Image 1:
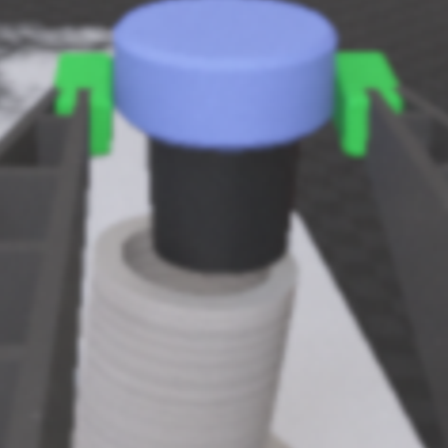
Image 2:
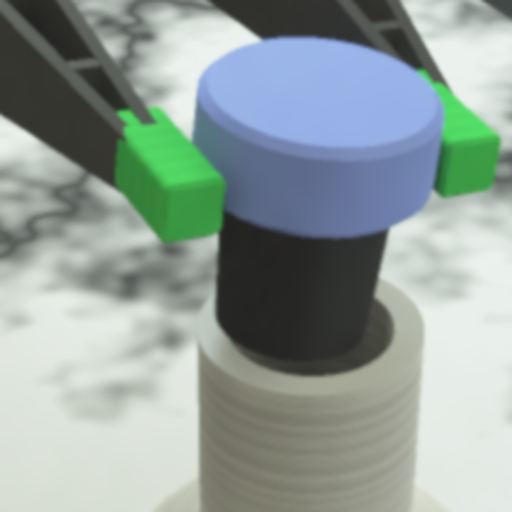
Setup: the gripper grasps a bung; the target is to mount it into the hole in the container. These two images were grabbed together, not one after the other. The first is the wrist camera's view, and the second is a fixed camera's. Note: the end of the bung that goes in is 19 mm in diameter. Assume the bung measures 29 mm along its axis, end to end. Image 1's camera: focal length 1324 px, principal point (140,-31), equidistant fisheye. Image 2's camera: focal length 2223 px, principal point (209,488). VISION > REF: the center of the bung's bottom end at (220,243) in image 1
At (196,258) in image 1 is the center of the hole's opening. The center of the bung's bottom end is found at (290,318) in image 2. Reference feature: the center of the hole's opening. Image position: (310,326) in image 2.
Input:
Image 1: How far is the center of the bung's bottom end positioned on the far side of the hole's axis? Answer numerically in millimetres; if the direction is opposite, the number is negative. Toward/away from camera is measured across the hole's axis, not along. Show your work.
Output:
Image 1: tip at (220,243), hole at (196,258)
Image 2: tip at (290,318), hole at (310,326)
Let g be the gap along the axis, d the offset away from image 1's camera, and s the offset to the right in image 1
s ≈ 2.7 mm
In image 1 it looks 2.3 mm out along the axis: 0.89 g + 0.46 d = 2.3
In image 2 it looks 0.9 mm out along the axis: 0.82 g - 0.54 d - 0.21 s = 0.9
Solving: g = 2.2 mm, d = 0.7 mm
So: 0.7

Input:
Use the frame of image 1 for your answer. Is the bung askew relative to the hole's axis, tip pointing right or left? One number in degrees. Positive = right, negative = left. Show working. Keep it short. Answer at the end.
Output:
Tip at (220,243)
20 mm back along its center line: (224,95)
If it were straight, that would be at (241,96)
The difference has a component of 17.6 px left
At about 8.27 px/mm, that's 17.6 / 8.27 = 2.1 mm
Its top leans asin(2.1 / 20) = 6° that way, so its tip points right
So: 6
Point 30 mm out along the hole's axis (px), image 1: (227,34)
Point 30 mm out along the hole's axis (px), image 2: (316,96)
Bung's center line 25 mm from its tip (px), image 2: (317,123)
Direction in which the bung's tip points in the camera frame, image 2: [-0.09, 0.79, 0.60]
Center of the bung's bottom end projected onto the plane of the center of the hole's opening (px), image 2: (290,334)
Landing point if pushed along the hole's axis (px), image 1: (218,258)

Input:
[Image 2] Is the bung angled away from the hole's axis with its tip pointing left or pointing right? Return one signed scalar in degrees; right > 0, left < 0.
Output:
-6
